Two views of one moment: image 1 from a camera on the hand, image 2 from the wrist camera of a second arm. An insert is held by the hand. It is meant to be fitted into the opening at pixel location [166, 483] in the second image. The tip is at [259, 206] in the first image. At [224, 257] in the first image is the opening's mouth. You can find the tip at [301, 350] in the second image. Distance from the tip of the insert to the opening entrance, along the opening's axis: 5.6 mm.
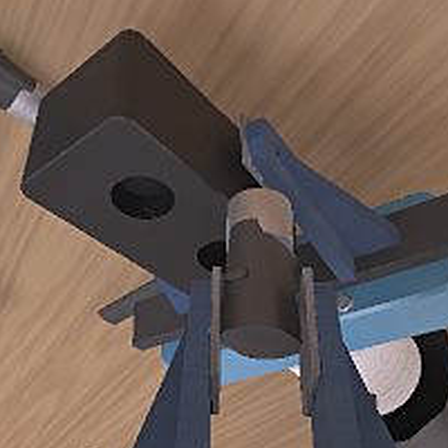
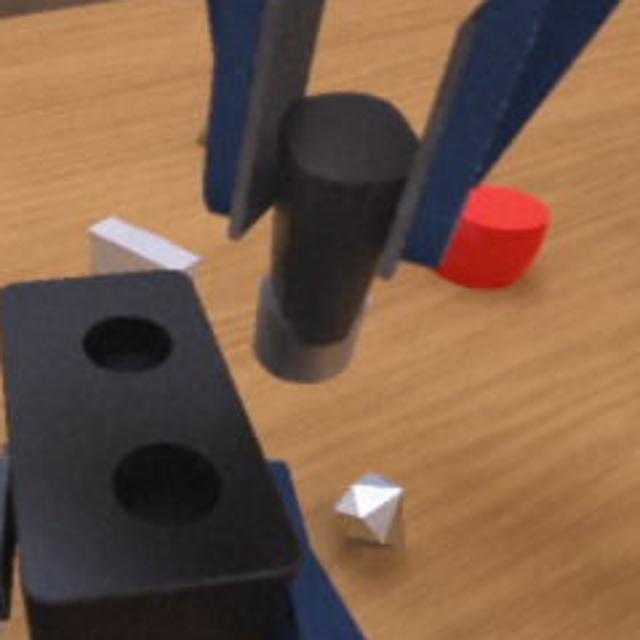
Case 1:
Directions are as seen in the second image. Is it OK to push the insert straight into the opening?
No. Tilt the insert's tail end 3° to the right and 6° further from the camera, pivoting on its tip. Move the insert 0.0128 m to the left and 0.0217 m nearer to the camera. Then slide it straight in.
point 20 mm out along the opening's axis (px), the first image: [225, 332]
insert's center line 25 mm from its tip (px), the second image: [341, 168]
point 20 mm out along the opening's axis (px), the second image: [180, 351]
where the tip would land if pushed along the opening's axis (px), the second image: [292, 382]
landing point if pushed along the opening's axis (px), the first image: [258, 185]
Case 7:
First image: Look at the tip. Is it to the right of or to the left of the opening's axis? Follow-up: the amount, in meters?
right, 0.0077 m
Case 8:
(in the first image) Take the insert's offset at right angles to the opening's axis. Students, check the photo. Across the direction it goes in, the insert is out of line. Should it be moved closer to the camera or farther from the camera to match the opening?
Farther
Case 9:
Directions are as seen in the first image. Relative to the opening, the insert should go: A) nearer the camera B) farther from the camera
B
